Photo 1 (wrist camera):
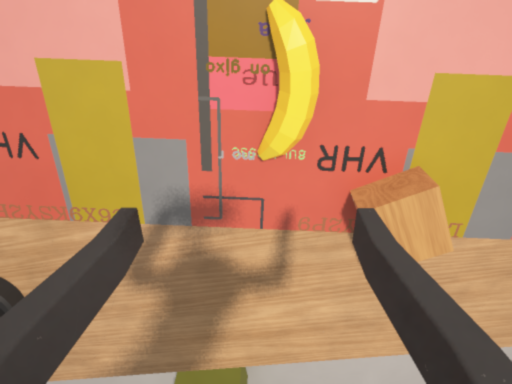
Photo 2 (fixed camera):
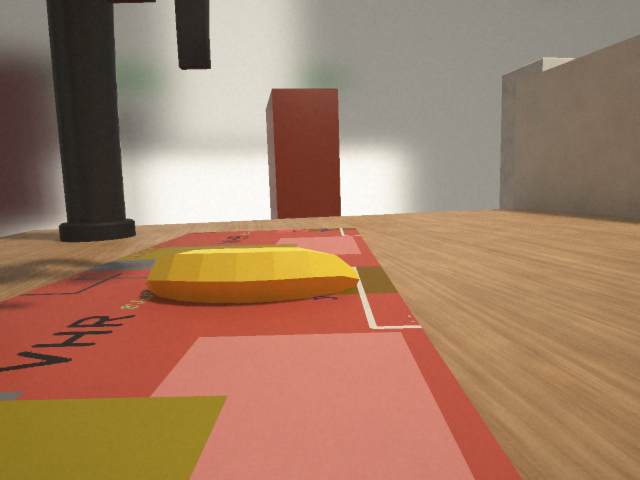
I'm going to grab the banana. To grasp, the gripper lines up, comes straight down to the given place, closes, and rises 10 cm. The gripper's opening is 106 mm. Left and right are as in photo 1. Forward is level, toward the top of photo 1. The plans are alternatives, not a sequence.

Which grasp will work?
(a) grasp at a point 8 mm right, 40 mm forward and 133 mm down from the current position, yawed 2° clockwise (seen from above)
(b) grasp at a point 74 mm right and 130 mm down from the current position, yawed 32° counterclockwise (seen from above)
(a)

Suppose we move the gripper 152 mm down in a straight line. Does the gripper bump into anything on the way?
Yes.

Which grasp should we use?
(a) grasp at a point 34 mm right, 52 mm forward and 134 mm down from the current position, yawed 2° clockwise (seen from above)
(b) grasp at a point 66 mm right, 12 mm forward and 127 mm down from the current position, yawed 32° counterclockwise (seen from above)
(a)
